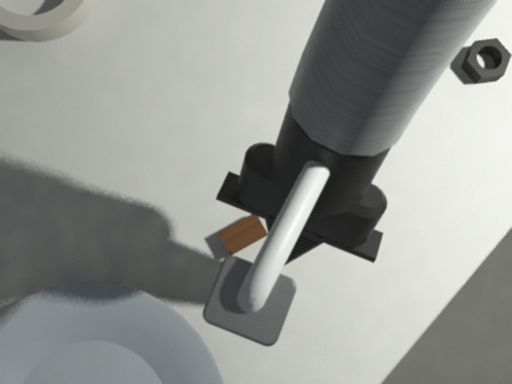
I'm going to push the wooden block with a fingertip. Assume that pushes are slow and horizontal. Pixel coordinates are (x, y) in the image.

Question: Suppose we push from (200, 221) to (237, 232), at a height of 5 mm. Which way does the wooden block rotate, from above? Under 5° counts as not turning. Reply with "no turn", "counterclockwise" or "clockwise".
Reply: counterclockwise
